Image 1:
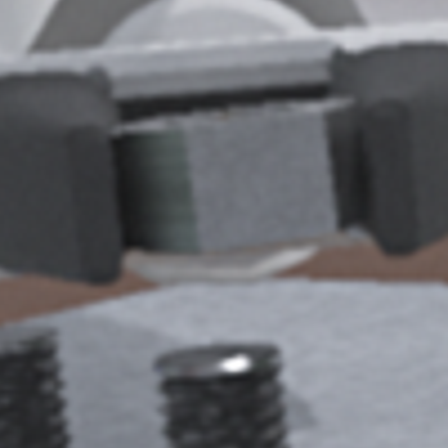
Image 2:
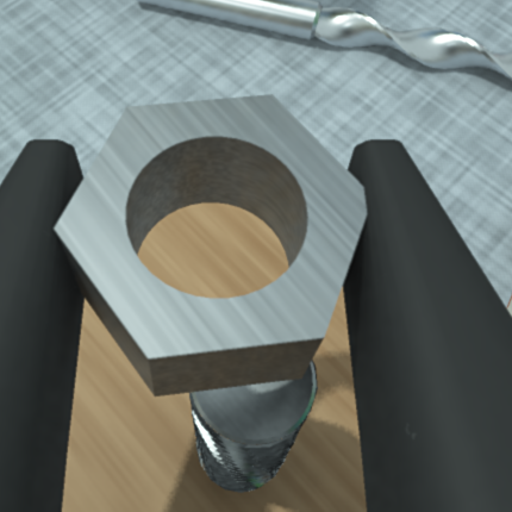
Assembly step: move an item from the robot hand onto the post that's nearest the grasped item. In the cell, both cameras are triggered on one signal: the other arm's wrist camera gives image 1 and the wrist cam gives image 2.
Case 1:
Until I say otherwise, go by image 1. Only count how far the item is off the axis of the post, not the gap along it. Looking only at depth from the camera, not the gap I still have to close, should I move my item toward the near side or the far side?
Toward the far side.

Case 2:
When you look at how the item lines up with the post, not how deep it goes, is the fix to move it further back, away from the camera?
Yes

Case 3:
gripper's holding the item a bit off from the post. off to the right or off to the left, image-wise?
to the right

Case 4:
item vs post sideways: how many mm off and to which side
5.1 mm, right

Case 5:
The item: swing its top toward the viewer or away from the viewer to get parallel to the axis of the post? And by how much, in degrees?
0°

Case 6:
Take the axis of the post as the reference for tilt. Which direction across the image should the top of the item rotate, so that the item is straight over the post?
Right

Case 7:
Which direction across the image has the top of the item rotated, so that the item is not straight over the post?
Left

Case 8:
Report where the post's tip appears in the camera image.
(217, 353)

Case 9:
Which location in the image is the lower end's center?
(249, 235)

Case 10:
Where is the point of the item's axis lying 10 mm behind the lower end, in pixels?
(238, 147)

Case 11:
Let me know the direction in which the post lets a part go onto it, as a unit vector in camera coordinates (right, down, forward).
[0.08, 0.98, 0.19]

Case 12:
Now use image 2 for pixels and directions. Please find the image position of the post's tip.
(253, 377)

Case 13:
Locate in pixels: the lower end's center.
(212, 270)

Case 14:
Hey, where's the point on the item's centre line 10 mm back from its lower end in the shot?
(215, 229)

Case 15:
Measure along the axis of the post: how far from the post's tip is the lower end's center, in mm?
14.5 mm

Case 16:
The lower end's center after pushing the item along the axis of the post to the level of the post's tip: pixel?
(212, 315)

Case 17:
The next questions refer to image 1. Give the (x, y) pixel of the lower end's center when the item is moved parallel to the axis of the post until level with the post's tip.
(262, 360)
